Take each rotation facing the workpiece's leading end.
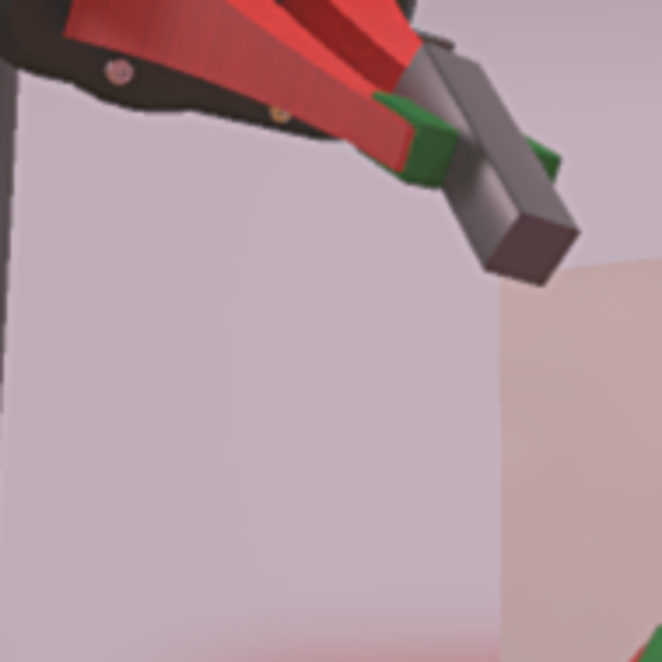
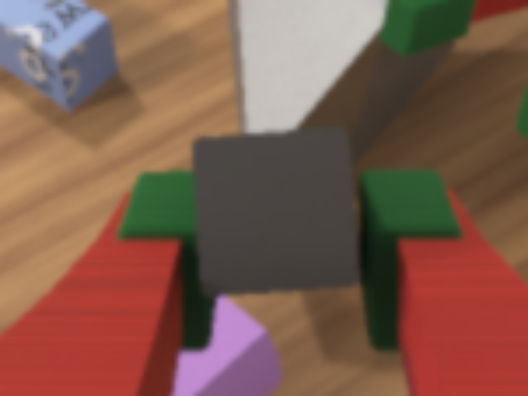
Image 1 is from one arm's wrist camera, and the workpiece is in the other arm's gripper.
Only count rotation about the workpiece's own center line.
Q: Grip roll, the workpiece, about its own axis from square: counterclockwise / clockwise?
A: Clockwise
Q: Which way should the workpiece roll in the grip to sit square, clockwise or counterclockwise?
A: Counterclockwise
